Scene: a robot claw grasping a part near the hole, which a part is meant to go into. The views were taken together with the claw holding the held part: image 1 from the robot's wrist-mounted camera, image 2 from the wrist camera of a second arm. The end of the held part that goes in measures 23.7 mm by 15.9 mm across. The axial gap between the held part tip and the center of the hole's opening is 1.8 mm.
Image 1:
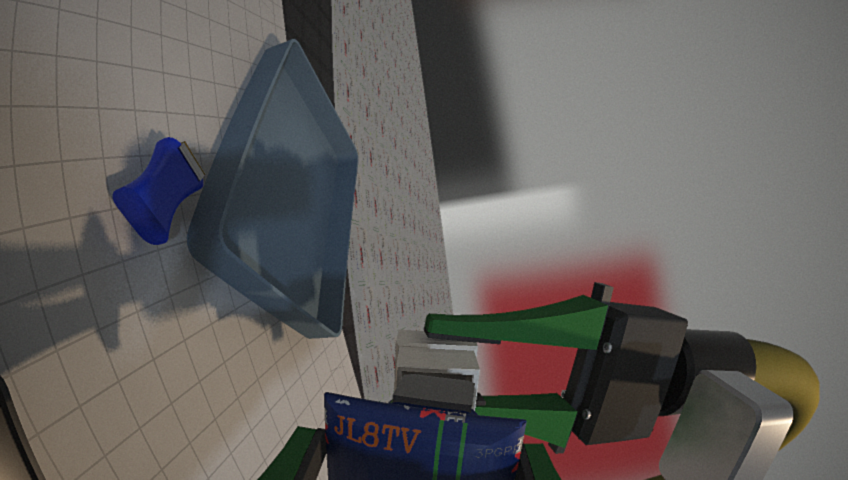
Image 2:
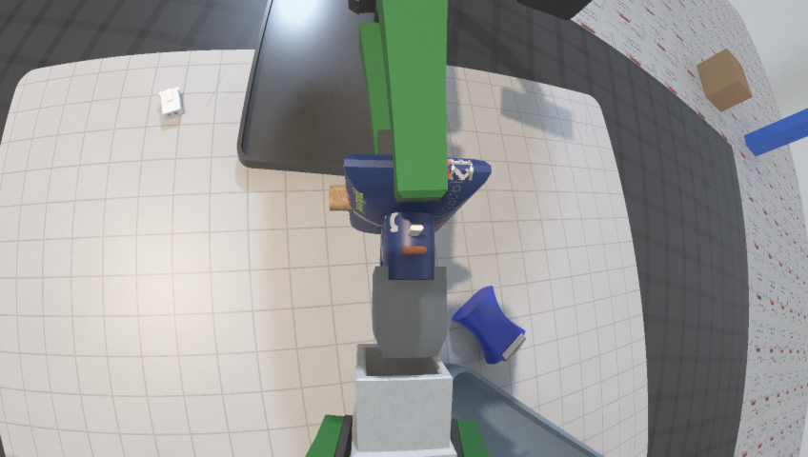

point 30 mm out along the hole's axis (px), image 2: (399, 239)
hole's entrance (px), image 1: (436, 394)
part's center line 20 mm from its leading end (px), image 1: (430, 421)

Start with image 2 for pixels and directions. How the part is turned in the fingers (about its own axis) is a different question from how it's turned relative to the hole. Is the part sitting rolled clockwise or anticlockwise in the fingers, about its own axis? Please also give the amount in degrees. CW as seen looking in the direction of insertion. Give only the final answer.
0.0°
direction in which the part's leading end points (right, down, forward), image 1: [0.16, -0.10, 0.98]
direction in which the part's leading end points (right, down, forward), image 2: [0.01, 0.98, -0.19]
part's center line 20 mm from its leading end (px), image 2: (405, 273)

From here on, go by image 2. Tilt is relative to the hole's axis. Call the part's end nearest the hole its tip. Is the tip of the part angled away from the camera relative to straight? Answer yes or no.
no
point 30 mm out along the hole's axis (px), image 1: (438, 442)

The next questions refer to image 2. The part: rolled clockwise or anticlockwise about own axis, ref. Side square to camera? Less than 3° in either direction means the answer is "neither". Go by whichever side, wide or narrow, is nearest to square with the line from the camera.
anticlockwise

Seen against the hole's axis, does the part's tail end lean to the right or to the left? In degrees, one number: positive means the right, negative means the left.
-0.9
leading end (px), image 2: (405, 352)
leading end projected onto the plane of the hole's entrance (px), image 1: (439, 390)
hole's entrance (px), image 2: (398, 358)
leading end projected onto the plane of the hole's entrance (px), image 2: (405, 359)
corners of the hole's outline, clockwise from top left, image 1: (402, 372), (472, 375), (468, 415), (400, 412)
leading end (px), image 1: (439, 393)
